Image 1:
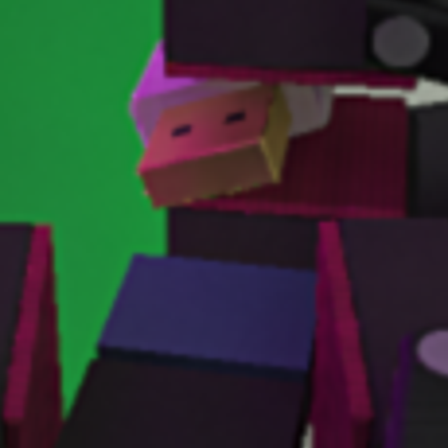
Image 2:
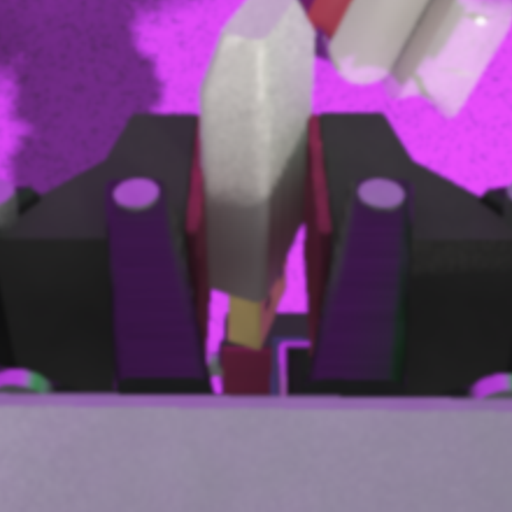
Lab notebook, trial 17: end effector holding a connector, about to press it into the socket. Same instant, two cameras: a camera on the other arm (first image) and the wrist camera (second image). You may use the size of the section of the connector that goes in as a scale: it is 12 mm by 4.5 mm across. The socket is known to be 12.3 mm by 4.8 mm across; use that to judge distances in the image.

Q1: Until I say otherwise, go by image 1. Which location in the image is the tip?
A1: (206, 176)
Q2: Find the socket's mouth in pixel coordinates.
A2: (228, 301)
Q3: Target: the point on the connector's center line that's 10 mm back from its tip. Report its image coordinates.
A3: (223, 123)
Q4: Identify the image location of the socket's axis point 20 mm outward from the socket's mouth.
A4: (262, 181)
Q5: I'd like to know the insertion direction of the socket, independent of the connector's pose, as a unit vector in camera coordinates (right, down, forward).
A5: [-0.21, 0.47, -0.86]
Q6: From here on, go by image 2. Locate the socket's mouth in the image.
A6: (302, 382)
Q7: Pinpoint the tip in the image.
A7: (258, 313)
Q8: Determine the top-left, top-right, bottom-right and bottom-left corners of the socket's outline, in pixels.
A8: (284, 346), (317, 346), (323, 421), (287, 421)
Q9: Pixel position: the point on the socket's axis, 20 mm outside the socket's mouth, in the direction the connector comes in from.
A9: (306, 281)
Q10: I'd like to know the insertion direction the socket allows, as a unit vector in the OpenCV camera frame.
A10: [0.02, 0.85, 0.52]
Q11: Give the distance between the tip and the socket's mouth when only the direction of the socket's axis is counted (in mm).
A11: 9.8
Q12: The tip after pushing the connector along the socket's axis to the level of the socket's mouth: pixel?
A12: (259, 359)
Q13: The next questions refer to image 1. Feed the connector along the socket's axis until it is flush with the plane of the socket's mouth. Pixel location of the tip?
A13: (185, 235)
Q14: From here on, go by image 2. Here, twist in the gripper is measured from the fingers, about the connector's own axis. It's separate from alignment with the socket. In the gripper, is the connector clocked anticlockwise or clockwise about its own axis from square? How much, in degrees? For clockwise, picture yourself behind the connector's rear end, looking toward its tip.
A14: 20° clockwise
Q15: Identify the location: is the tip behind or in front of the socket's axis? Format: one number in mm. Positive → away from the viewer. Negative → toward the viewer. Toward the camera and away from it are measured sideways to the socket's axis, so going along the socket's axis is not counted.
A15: 3.4
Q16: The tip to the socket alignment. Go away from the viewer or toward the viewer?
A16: Toward
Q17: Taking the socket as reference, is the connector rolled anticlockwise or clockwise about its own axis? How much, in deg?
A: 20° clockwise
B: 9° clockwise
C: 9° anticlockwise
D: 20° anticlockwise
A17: A
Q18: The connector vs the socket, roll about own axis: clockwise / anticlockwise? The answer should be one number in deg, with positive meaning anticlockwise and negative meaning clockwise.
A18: -20
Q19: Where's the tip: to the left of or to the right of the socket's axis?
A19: Left
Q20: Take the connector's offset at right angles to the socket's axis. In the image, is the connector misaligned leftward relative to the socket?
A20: Yes
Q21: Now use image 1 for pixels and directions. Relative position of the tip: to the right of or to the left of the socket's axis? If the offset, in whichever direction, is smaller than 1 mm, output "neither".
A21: Left
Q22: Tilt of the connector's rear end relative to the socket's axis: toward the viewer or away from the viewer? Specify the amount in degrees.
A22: 1° away
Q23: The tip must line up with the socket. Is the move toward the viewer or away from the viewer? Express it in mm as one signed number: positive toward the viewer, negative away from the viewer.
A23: -5.0
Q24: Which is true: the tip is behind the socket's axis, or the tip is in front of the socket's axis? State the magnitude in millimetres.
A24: 5.0 mm in front
